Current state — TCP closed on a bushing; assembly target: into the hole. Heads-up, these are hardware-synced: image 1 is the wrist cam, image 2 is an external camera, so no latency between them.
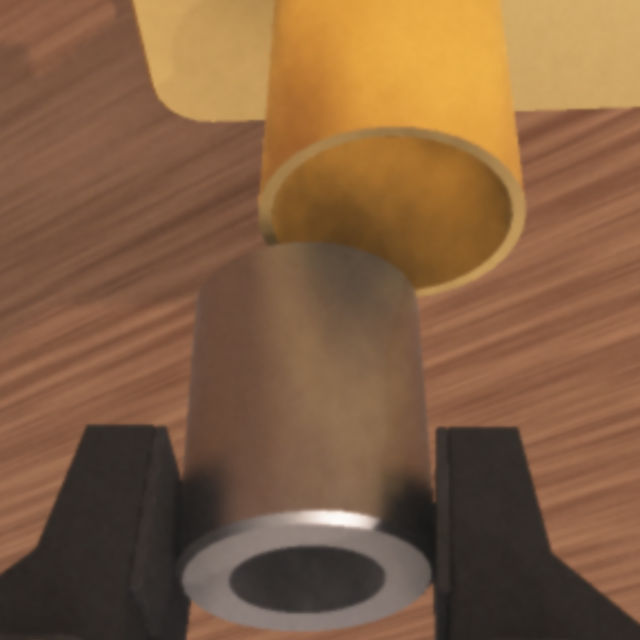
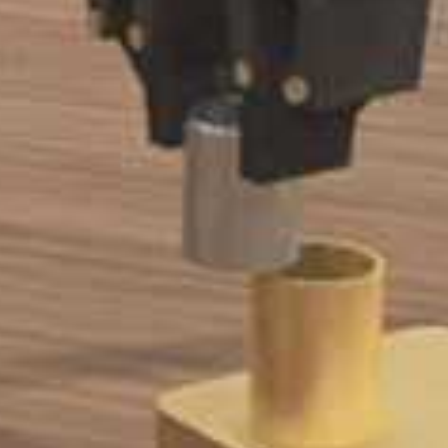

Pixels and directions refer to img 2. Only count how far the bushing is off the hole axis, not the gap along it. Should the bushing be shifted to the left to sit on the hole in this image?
No
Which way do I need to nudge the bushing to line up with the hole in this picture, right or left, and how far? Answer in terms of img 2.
Right, 15 mm
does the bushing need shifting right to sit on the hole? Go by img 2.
yes
